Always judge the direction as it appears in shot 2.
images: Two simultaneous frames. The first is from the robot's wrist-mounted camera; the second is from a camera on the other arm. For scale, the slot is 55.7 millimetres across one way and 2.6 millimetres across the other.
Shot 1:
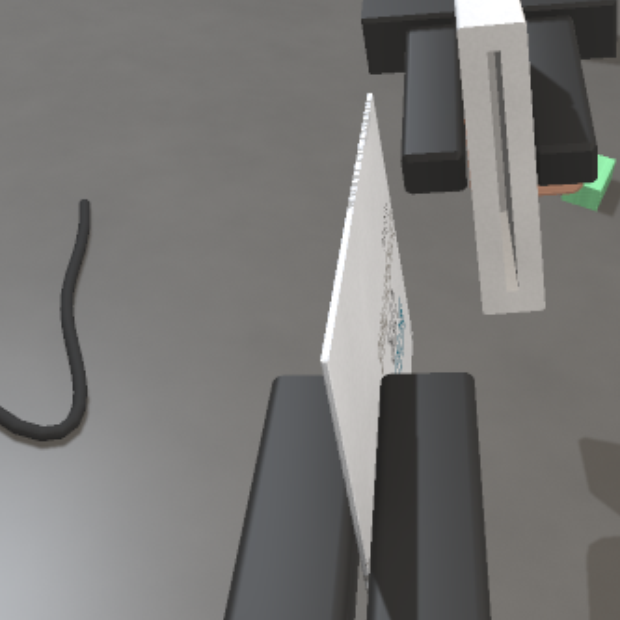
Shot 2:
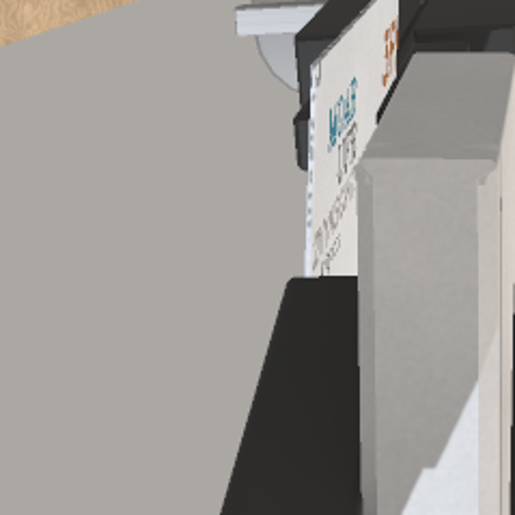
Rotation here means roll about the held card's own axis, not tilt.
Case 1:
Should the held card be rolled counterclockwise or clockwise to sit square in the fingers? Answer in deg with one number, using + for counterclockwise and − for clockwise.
6

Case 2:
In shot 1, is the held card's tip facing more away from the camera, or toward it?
Away

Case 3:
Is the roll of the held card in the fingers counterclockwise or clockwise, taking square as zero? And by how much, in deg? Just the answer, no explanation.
Clockwise, 6 degrees
